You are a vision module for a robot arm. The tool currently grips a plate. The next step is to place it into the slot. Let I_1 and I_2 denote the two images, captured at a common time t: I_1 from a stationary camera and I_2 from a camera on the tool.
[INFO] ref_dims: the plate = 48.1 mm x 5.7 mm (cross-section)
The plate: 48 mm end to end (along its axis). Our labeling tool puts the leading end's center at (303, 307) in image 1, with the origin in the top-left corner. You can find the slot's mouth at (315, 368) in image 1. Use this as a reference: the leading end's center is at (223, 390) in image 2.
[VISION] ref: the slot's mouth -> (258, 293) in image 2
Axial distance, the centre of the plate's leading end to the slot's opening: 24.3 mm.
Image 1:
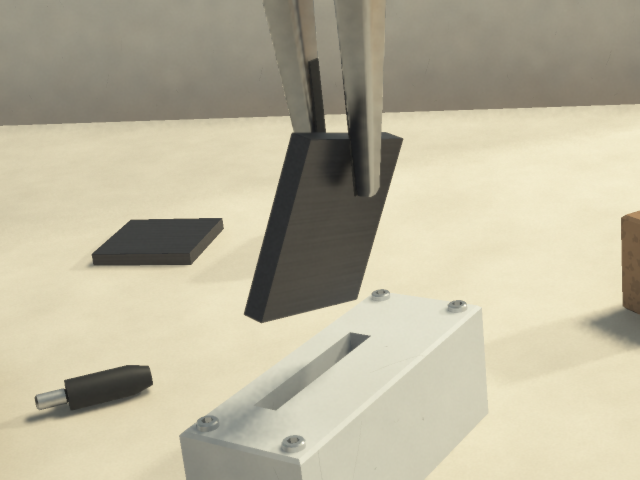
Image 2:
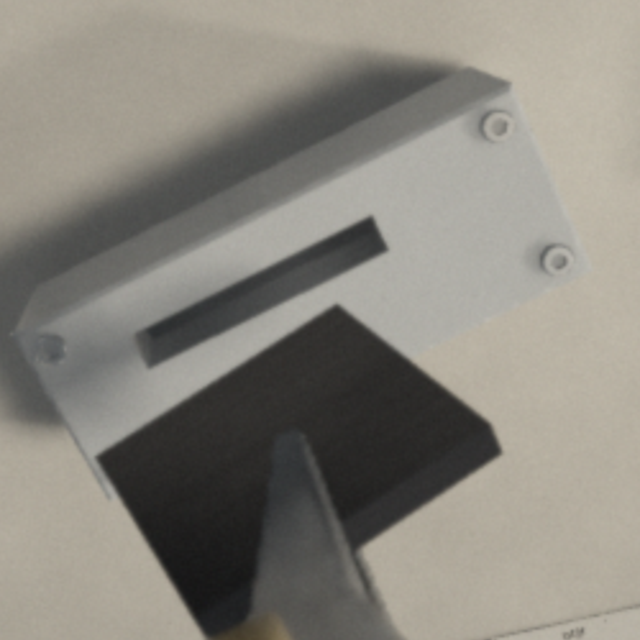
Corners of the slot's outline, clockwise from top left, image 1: (253, 405), (349, 332), (371, 335), (275, 410)
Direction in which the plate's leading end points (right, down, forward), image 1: [-0.26, 0.93, 0.24]
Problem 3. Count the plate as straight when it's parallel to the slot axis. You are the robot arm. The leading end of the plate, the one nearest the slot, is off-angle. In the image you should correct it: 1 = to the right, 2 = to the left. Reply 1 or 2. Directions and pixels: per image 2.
1
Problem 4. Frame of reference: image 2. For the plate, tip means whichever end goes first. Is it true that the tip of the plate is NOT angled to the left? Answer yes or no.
no
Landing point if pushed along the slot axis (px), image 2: (221, 347)
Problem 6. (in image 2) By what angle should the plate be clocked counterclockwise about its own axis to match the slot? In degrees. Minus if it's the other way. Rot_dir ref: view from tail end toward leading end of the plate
0.0
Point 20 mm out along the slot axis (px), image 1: (307, 303)
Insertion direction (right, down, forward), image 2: [0.00, -0.29, 0.96]
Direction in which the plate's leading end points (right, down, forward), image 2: [-0.35, -0.37, 0.86]
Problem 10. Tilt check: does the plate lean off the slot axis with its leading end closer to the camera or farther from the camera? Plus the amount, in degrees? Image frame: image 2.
Closer, 8.5°
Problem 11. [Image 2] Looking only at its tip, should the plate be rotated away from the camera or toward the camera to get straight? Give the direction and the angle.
Away from the camera, 8.5°
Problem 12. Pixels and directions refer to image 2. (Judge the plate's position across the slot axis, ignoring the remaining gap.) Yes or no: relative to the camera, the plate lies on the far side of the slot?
Yes
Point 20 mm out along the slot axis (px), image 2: (262, 324)
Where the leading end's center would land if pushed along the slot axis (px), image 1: (313, 388)
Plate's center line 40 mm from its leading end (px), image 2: (327, 507)
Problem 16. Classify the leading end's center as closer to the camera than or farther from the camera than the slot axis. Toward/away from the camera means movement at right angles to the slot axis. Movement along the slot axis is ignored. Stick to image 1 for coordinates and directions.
Closer
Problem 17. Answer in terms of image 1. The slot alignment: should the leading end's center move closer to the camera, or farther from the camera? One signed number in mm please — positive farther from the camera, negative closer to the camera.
12
